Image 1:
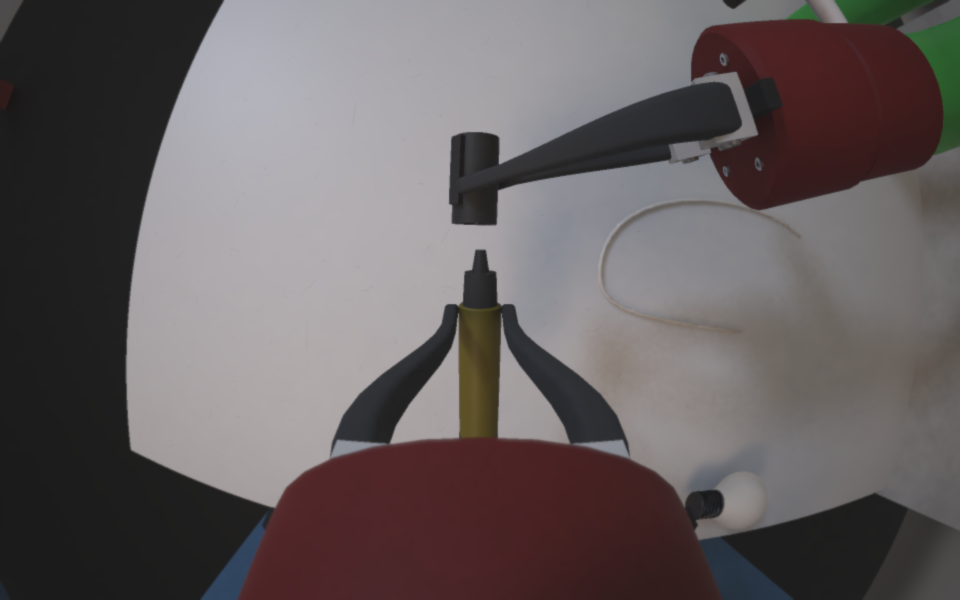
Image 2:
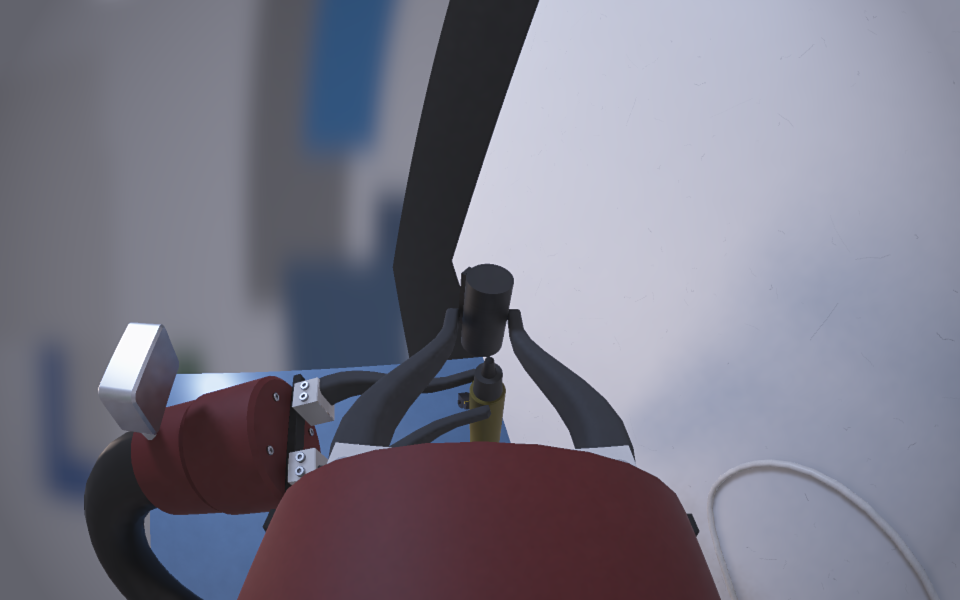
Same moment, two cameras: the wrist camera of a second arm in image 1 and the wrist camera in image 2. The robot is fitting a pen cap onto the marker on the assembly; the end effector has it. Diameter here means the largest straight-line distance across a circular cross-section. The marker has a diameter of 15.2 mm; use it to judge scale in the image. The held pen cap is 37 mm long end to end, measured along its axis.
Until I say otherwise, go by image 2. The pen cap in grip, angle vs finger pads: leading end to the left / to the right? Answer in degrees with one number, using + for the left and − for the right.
+5
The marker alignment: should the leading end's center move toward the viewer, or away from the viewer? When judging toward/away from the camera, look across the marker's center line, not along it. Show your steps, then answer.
Image 2: leading end at (481, 341), marker at (489, 360)
Image 1: leading end at (474, 224), marker at (480, 249)
Let g be the gap along the axis, d the offset away from image 2's camera, and s the offset to the right in image 2
s ≈ -3.9 mm
In image 2 it looks 8.3 mm out along the axis: 0.64 g + 0.77 d + 0.01 s = 8.3
In image 1 it looks 10.5 mm out along the axis: 1.0 g + 0.03 d + 0.09 s = 10.5
Solving: g = 10.8 mm, d = 1.9 mm
Answer: toward
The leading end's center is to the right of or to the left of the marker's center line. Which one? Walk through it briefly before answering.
Leading end at (481, 341), marker at (489, 360)
Gap along the axis ≈ 10.9 mm
Pushed straight on, it lands at (481, 357)
Its miss has a component of 8.4 px to the left
Scale that way ≈ 2.13 px/mm
Offset = 8.4 / 2.13 = 3.9 mm
Answer: left
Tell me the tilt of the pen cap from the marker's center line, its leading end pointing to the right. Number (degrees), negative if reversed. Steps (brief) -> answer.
Leading end at (481, 341)
30 mm back along its center line: (488, 291)
If it were straight, that would be at (483, 290)
The difference has a component of 5.3 px to the right
At about 2.52 px/mm, that's 5.3 / 2.52 = 2.1 mm
Its back end leans asin(2.1 / 30) = 4° that way, so its leading end points to the left
Answer: -4
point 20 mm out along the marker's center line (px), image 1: (481, 202)
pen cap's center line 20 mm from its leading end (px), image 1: (475, 176)
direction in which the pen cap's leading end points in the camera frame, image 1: [-0.03, 0.99, 0.16]
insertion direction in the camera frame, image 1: [-0.01, 0.97, 0.23]
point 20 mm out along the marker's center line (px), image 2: (491, 330)
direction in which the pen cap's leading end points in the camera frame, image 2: [-0.09, 0.74, 0.67]
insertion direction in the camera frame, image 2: [-0.02, 0.75, 0.66]
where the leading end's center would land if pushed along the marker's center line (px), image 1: (473, 250)
